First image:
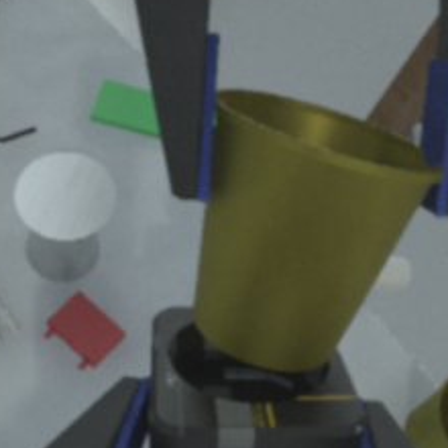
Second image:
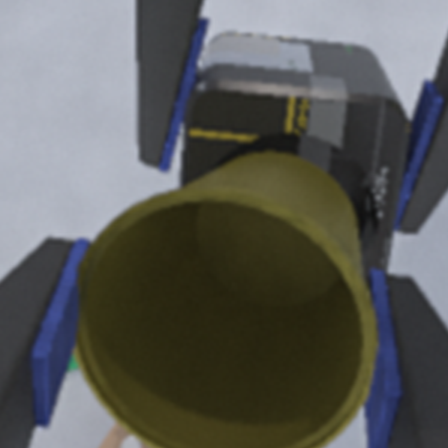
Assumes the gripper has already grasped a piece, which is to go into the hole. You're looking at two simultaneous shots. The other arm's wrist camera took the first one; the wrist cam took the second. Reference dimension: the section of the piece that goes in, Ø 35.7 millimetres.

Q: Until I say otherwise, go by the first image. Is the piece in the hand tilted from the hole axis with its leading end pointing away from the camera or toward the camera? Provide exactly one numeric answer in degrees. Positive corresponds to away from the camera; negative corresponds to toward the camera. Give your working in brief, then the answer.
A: If it were straight, the piece would be seen about 60° from end-on
It's seen about 62° from end-on
Its rear end leans 62 - 60 = 2° away from the camera, so its leading end points toward the camera
So: -2

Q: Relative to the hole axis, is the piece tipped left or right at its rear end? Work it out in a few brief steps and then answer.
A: Leading end at x=264, y=327
50 mm back along its center line: x=328, y=132
If it were straight, that would be at x=286, y=124
The difference has a component of 42.7 px right
At about 4.67 px/mm, that's 42.7 / 4.67 = 9.1 mm
Its rear end leans asin(9.1 / 50) = 10° that way, so its leading end points left
So: right

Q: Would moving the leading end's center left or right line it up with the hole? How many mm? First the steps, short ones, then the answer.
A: Leading end at x=264, y=327, hole at x=249, y=354
Gap along the axis ≈ 7.9 mm
Pushed straight in, it lands at x=260, y=354
Its miss has a component of 11.6 px right
Scale that way ≈ 4.01 px/mm
Offset = 11.6 / 4.01 = 2.9 mm
So: left, 2.9 mm
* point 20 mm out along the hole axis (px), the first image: x=256, y=282
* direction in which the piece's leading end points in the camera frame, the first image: [-0.26, 0.87, 0.42]
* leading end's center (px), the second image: x=274, y=232
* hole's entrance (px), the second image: x=287, y=220
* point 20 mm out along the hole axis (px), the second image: x=288, y=257
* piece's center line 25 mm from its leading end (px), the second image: x=250, y=278
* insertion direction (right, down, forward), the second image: [0.05, -0.26, 0.96]
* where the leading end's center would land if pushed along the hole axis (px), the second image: x=274, y=219
